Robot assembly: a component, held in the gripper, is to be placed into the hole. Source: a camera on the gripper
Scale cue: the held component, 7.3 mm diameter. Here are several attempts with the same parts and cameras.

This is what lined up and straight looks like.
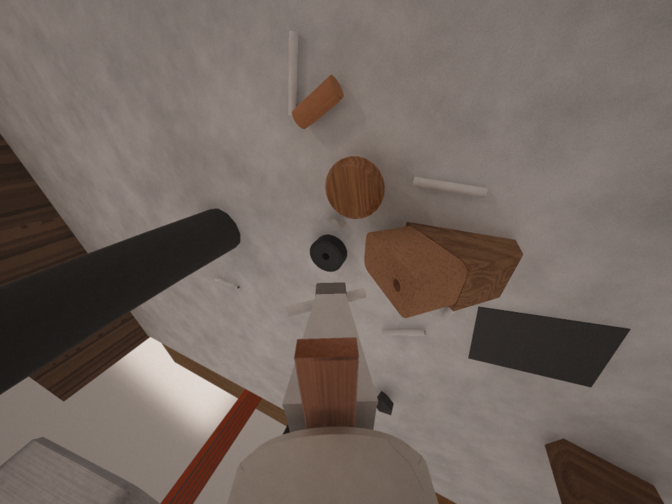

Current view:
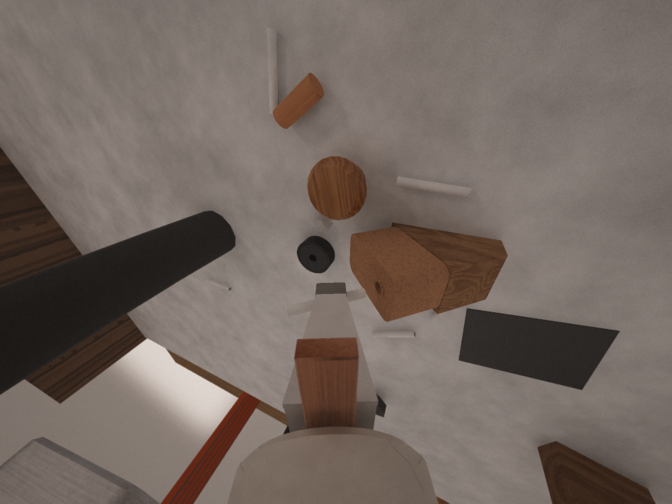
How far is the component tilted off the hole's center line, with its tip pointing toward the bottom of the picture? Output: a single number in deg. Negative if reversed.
0
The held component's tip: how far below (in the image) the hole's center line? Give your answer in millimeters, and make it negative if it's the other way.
+1.1
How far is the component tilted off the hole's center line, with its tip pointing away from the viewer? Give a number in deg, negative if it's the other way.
0

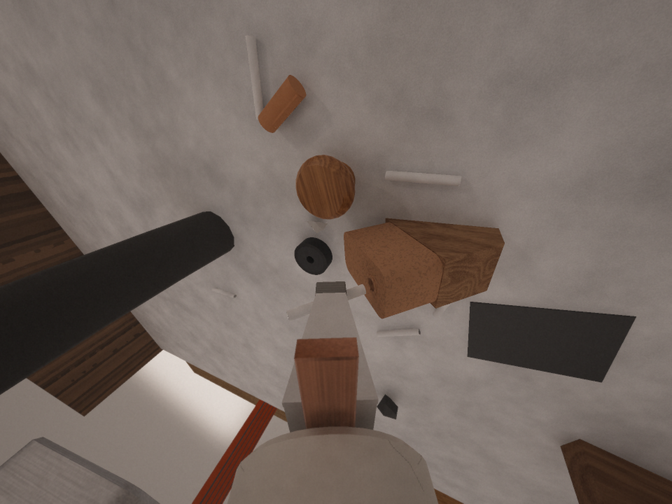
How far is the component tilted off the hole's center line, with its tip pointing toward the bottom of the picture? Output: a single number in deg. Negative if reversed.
-3
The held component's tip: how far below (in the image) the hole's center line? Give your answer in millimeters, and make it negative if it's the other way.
+1.6
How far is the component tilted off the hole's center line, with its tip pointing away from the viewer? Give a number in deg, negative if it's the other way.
-3

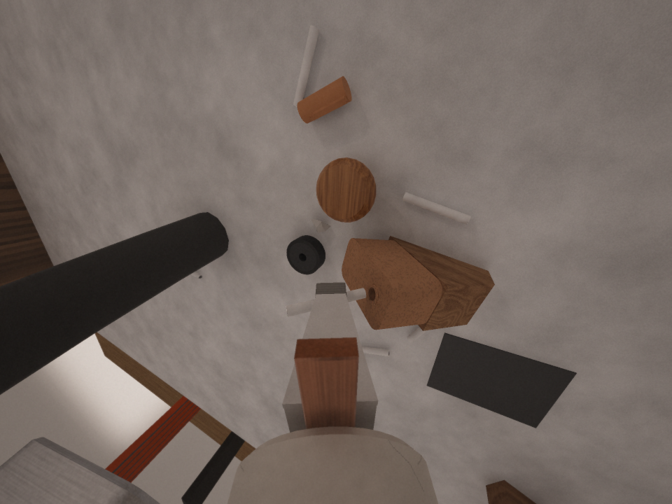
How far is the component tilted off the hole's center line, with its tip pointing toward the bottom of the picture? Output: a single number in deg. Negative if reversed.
-10
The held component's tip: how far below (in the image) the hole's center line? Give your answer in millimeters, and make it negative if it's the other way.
-1.1
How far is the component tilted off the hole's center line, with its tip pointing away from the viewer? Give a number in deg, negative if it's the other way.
-8

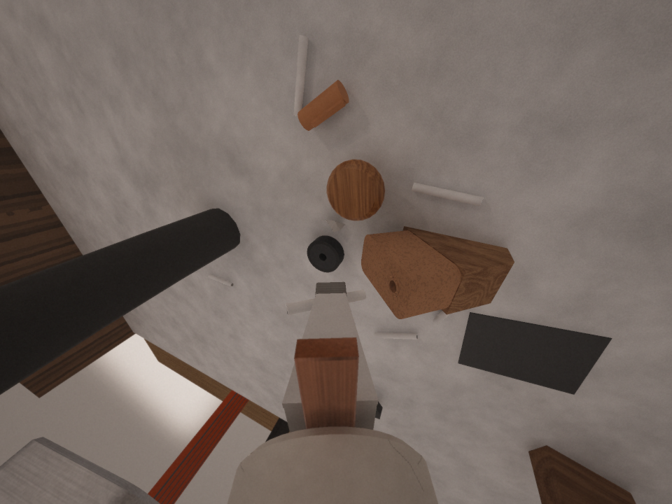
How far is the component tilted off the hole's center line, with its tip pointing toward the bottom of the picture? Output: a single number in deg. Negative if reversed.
0
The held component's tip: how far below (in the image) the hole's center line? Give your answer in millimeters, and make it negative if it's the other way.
+1.7
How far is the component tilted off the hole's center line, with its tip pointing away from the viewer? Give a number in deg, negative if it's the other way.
+2
